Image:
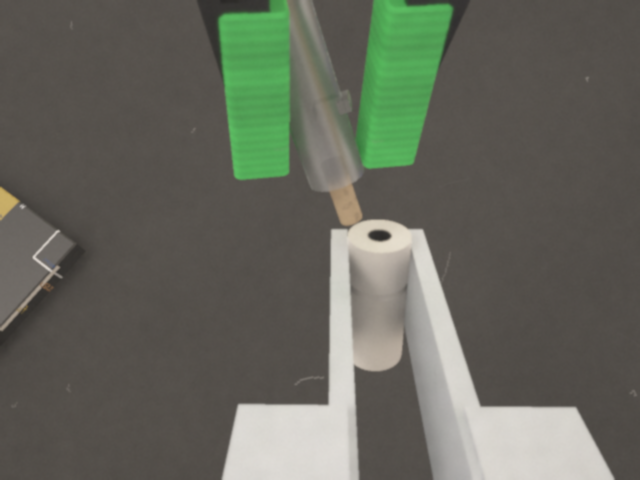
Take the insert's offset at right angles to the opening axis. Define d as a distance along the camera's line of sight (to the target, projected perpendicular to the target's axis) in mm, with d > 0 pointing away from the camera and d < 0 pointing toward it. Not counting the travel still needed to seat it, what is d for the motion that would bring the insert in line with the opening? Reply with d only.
4
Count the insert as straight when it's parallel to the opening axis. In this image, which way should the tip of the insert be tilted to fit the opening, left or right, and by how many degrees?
Left, 18 degrees
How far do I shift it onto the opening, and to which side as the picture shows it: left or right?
5 mm to the right
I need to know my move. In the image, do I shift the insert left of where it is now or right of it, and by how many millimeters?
Right of it, 5 mm
